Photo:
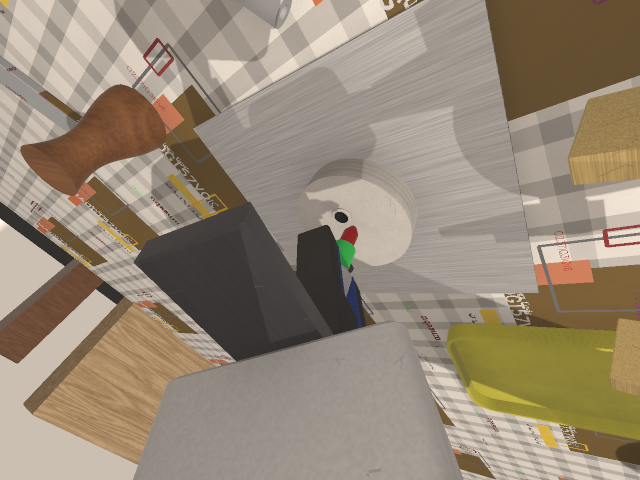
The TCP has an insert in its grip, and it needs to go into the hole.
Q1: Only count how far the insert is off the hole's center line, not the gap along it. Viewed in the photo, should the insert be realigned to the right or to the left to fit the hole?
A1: Left
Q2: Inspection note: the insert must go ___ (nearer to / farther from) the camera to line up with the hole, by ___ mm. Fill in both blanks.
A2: Farther from, 15.6 mm
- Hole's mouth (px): (341, 217)
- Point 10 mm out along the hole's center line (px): (334, 230)
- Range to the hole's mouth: 16.8 cm
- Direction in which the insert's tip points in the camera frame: [0.37, -0.69, 0.62]
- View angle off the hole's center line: 46°
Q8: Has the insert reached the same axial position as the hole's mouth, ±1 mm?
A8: No
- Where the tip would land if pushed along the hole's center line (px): (364, 204)
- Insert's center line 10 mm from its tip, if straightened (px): (346, 243)
